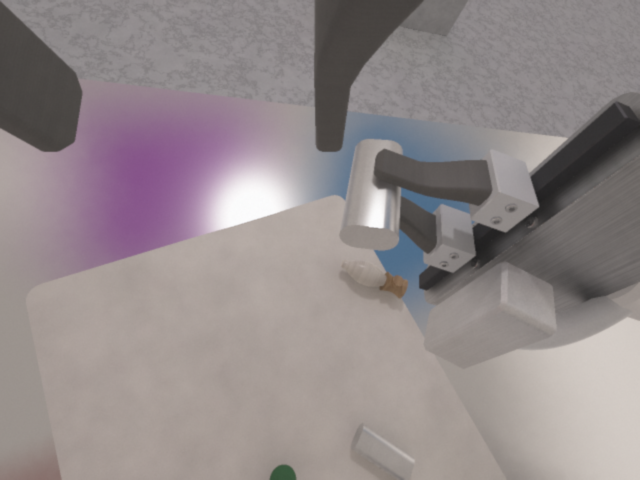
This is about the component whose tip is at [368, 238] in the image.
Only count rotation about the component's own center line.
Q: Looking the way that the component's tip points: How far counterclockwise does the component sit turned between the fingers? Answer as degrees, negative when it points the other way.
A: -19
